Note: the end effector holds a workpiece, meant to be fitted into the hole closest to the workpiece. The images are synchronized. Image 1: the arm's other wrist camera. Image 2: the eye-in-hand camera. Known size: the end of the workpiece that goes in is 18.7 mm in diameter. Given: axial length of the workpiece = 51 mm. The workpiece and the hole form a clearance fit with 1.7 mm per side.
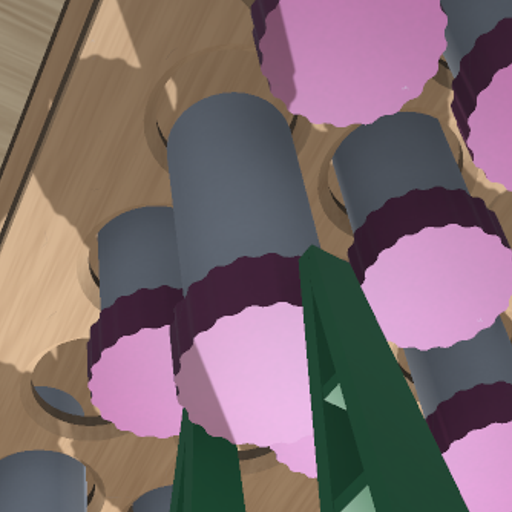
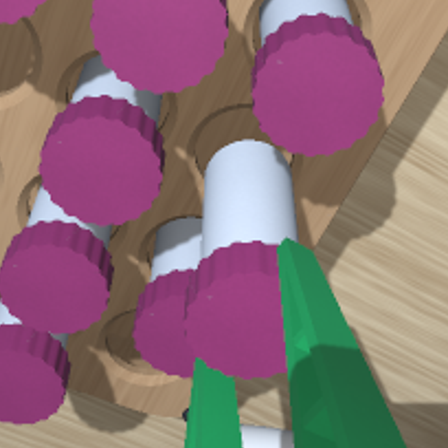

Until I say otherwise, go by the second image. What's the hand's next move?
It's lined up and straight, so slide it straight in.

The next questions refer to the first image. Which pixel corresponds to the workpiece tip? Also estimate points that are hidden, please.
[228, 144]

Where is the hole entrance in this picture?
[228, 121]

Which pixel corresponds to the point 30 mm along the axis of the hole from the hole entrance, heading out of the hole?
[251, 237]

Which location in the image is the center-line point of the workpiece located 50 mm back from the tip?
[271, 370]

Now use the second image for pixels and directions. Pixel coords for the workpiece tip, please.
[248, 177]

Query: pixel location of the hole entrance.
[244, 159]

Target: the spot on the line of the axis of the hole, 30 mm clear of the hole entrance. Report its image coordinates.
[245, 233]

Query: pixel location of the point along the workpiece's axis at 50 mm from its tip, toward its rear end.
[252, 323]

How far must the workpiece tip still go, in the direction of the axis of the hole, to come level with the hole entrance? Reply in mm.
7.3 mm

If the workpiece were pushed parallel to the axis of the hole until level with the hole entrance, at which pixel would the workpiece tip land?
[247, 161]

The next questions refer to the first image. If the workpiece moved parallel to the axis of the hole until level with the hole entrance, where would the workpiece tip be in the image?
[223, 118]
